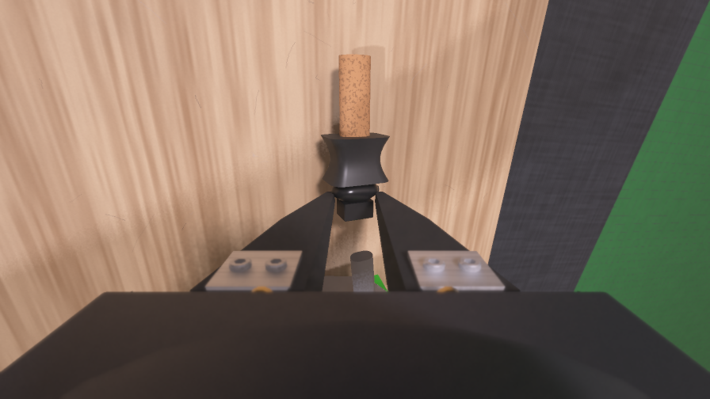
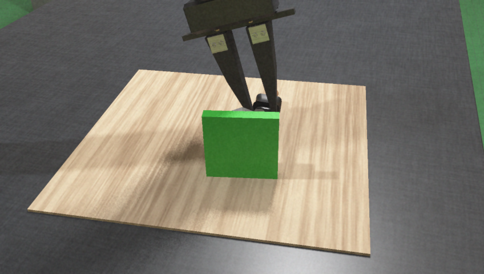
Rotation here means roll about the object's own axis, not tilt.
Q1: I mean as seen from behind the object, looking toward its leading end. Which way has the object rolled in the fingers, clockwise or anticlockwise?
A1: anticlockwise
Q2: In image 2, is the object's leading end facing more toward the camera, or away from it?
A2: toward
